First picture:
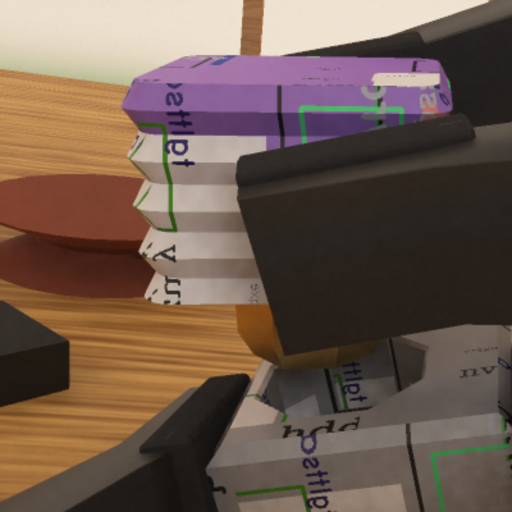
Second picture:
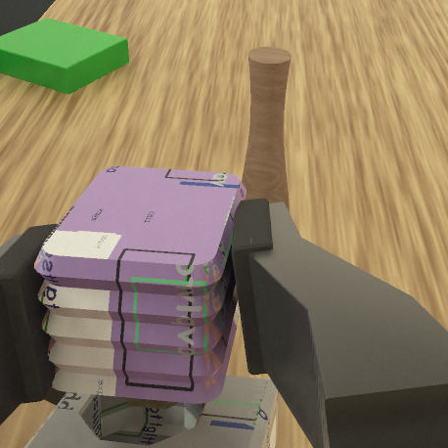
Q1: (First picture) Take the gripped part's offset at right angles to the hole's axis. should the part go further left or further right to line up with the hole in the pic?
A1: further right
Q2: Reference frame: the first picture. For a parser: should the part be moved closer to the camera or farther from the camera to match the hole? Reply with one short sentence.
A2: It should be moved closer to the camera.
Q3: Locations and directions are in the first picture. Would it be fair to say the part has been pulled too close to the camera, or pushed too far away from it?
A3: pushed
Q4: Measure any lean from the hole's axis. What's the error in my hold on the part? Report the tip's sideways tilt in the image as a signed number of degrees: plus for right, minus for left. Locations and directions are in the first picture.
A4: -9°
